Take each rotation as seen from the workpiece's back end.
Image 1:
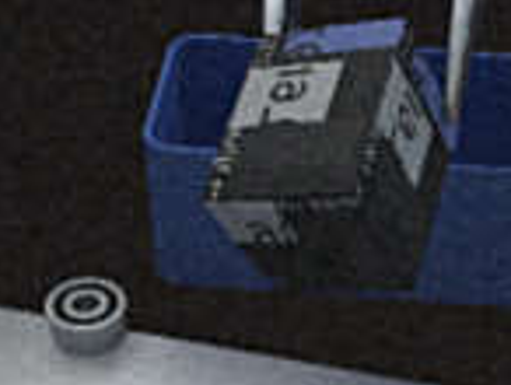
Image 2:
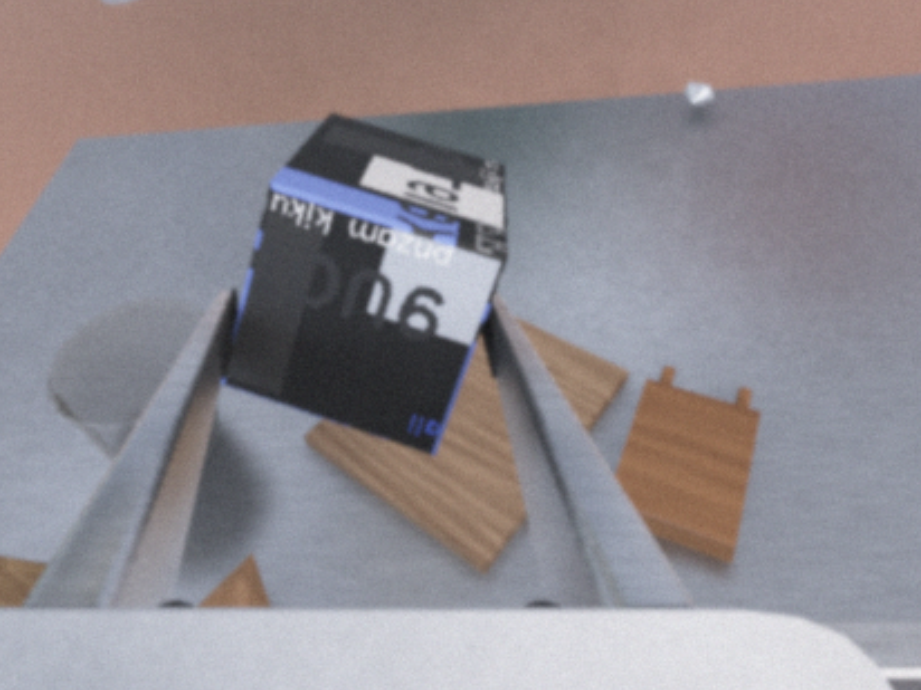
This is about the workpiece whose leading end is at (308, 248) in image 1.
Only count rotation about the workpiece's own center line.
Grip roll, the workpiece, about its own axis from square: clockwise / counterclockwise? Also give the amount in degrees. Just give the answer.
15° clockwise
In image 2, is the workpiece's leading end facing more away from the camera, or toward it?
Away
